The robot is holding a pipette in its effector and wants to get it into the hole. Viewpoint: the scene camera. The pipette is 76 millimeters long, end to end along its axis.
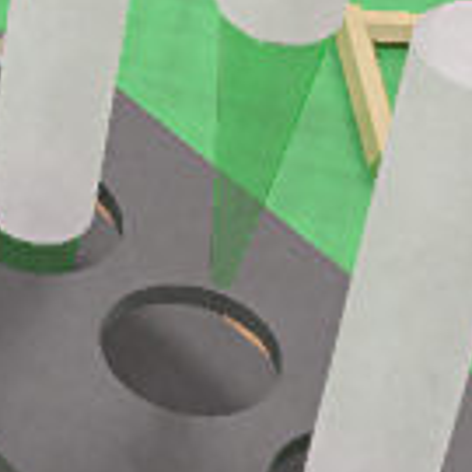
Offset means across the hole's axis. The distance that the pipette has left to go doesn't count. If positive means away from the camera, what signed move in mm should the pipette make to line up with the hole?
-1 mm
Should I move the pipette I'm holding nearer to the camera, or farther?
I should move it nearer.
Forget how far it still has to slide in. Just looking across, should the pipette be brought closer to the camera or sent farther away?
closer
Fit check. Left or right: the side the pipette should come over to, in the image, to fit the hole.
Left
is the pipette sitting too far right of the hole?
yes
